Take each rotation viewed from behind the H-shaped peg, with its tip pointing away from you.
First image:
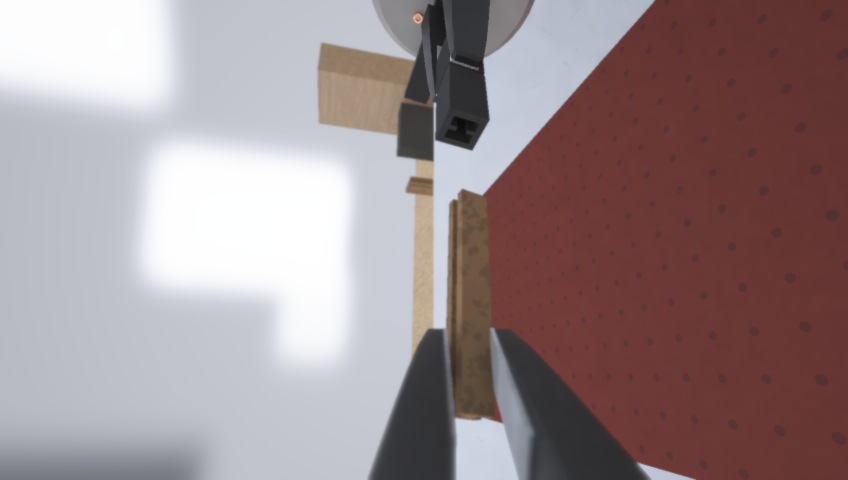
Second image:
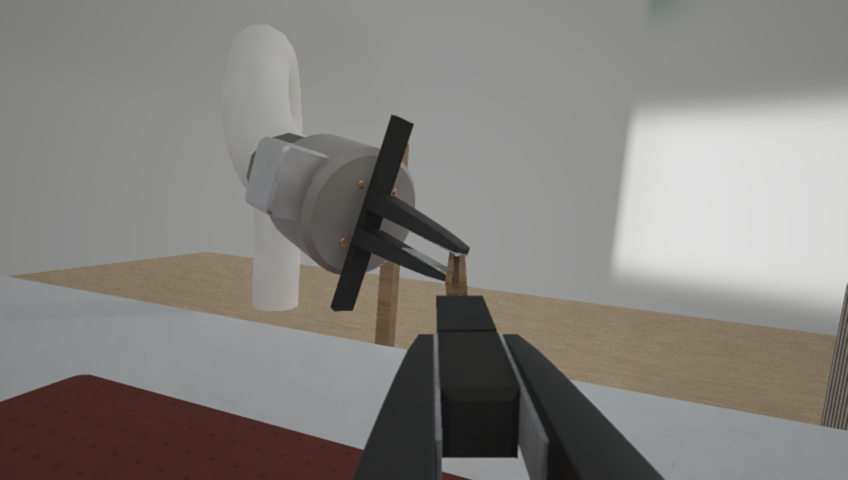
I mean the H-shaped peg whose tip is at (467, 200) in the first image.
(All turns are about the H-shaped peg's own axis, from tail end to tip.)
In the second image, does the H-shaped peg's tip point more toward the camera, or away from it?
Toward
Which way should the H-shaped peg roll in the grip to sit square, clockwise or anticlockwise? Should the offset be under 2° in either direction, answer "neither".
Anticlockwise
